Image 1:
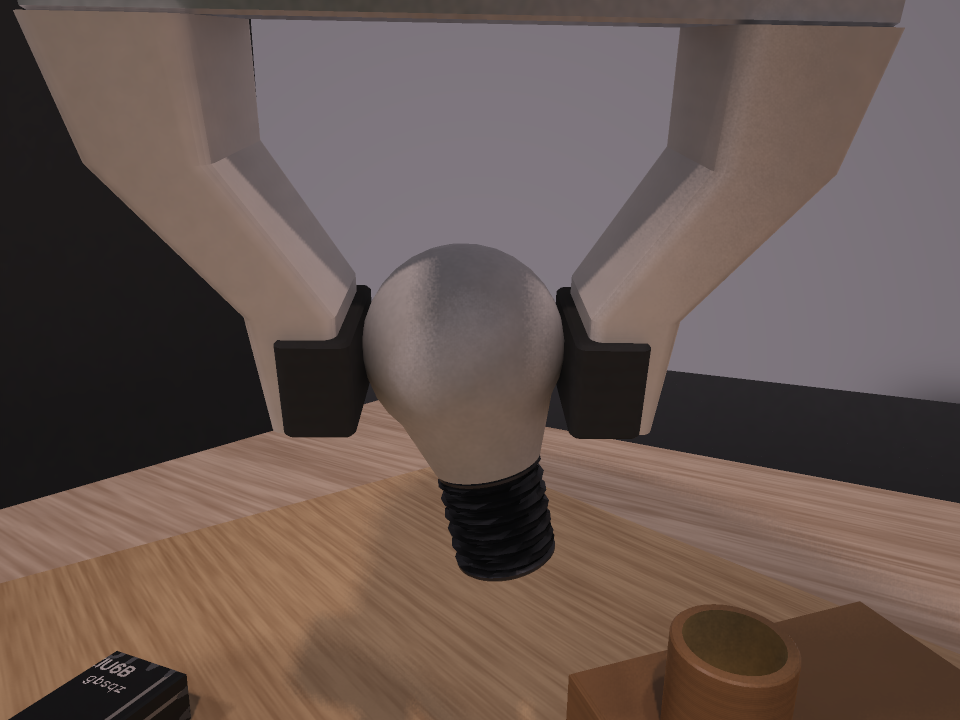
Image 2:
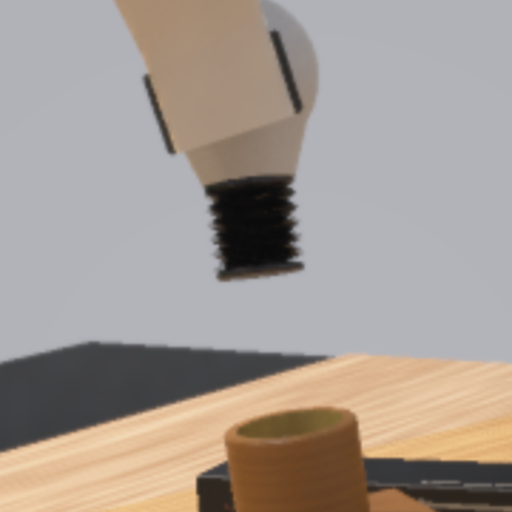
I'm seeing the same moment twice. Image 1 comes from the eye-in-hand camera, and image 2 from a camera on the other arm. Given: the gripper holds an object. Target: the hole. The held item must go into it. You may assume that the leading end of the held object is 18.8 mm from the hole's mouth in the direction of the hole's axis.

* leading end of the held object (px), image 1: (506, 553)
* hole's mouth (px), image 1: (733, 640)
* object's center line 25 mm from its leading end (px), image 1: (477, 412)
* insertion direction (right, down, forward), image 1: [-0.01, 0.96, 0.26]
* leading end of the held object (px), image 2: (260, 275)
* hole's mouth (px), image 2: (289, 423)
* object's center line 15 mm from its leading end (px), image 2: (250, 193)
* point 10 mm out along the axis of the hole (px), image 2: (281, 364)
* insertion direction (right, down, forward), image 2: [0.14, 0.96, 0.24]
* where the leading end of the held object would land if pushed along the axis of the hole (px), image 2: (275, 375)
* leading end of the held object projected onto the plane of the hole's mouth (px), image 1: (503, 651)
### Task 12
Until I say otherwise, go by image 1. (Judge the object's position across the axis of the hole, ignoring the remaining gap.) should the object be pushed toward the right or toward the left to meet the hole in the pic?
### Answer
toward the right
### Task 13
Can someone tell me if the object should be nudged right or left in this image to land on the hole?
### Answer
It should be nudged right.
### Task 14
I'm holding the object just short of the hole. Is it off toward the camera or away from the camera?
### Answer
It's off toward the camera.
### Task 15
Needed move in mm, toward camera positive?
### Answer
-13.4 mm
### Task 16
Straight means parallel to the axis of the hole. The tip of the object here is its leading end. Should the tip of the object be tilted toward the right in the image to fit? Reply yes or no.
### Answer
no
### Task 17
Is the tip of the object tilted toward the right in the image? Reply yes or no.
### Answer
yes
